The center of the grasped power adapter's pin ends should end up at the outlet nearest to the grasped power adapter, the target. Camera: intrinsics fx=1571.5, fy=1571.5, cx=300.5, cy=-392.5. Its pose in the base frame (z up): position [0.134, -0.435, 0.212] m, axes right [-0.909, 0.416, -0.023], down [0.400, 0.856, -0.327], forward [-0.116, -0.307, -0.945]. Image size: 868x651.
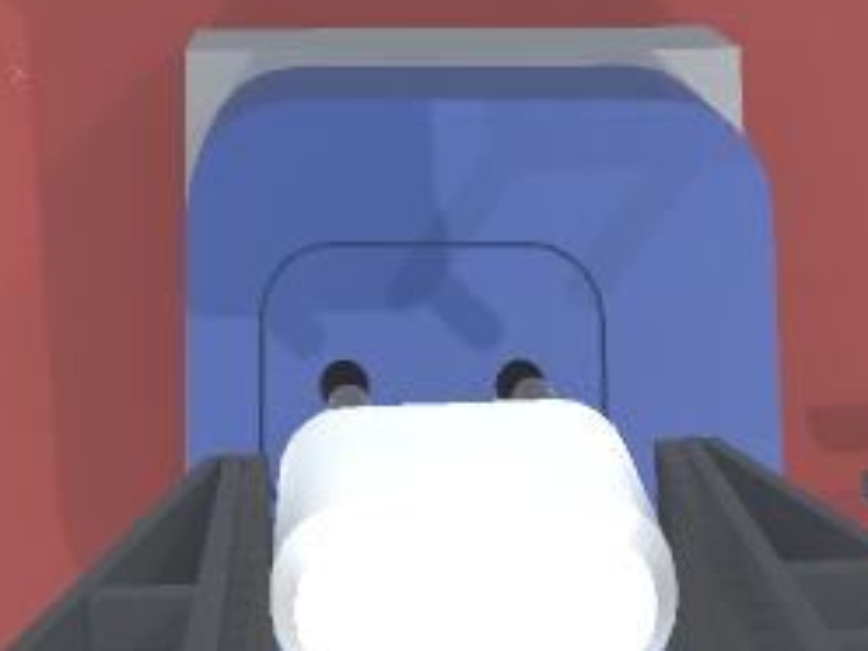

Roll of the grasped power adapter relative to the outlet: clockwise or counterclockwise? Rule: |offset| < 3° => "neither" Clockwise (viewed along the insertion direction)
neither

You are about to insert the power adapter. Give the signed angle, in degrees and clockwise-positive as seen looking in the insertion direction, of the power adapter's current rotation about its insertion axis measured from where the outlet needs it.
-2°

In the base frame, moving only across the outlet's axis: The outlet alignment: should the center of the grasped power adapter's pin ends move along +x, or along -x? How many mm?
0.9 mm +x

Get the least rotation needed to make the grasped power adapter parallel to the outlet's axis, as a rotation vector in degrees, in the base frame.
[0, 0, 0]

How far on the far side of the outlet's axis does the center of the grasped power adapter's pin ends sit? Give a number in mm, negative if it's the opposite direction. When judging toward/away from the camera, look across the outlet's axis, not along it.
-1.3

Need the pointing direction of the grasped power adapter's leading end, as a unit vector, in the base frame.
[-0.09, -0.21, -0.97]

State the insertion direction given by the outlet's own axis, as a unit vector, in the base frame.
[-0.09, -0.21, -0.97]
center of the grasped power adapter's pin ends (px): (440, 401)
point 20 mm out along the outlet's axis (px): (445, 467)
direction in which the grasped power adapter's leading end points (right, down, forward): [0.02, 0.11, 0.99]
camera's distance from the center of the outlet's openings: 19.0 cm
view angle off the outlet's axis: 20°
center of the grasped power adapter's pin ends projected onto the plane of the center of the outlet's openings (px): (436, 372)
